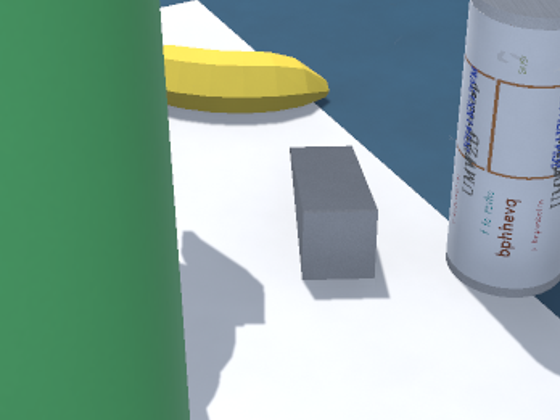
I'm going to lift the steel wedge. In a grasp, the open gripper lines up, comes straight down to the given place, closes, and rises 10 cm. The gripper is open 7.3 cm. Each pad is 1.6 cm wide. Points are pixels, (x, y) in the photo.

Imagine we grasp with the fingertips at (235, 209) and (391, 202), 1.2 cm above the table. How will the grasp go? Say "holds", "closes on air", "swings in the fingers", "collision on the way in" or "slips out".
holds
